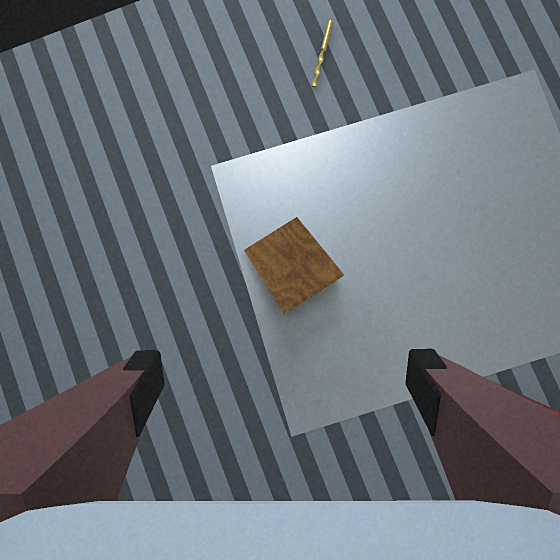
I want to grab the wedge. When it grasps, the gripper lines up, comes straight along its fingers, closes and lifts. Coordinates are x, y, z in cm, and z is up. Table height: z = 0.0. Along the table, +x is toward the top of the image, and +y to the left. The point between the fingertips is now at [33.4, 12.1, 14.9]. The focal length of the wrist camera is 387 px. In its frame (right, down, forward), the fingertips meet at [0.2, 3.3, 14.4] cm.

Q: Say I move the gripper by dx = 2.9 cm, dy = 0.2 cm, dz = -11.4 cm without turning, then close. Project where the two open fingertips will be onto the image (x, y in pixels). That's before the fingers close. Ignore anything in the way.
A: [214, 302] and [348, 301]

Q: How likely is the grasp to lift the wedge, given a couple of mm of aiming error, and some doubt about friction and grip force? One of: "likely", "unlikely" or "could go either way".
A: unlikely

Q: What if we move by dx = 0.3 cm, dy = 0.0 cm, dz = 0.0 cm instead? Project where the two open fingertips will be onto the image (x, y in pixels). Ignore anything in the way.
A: [163, 360] and [406, 359]

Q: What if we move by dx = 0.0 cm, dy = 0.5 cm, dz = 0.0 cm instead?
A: [149, 368] and [393, 367]

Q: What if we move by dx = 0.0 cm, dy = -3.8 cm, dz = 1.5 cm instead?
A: [262, 374] and [535, 373]

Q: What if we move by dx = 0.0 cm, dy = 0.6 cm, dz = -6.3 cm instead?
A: [187, 353] and [357, 352]
